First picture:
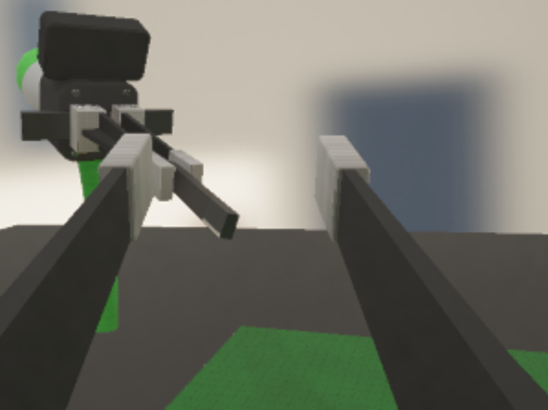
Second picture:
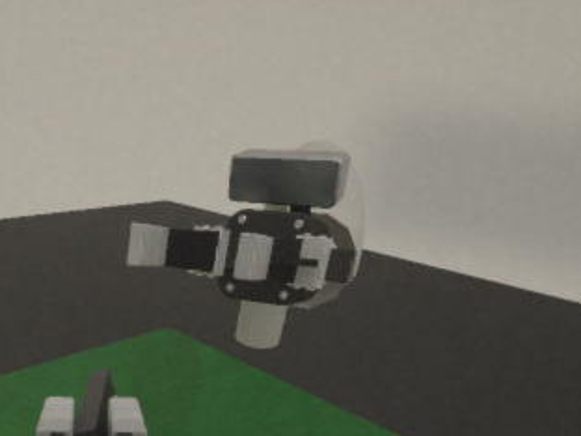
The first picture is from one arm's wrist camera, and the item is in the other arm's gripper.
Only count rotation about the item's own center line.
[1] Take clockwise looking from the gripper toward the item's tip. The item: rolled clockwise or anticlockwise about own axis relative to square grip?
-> anticlockwise
